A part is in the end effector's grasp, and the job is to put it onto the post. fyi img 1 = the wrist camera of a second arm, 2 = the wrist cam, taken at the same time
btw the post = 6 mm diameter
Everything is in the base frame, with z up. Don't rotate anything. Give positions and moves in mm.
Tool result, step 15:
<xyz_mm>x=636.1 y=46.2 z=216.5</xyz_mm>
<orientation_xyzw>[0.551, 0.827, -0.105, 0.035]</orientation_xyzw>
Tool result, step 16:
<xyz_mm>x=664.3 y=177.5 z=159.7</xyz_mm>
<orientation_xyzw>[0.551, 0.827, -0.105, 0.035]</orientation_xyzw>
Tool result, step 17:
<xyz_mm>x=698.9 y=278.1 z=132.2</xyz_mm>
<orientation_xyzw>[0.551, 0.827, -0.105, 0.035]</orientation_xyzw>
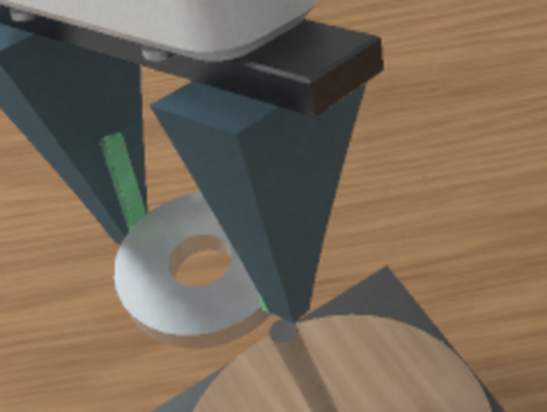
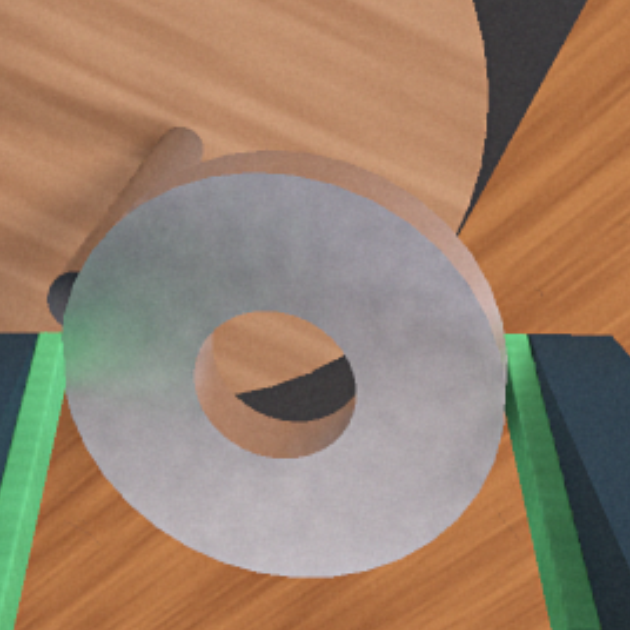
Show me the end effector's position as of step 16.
x=664.3 y=177.5 z=159.7
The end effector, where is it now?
x=698.9 y=278.1 z=132.2
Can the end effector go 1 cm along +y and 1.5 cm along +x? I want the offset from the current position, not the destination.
x=15.0 y=10.0 z=0.0
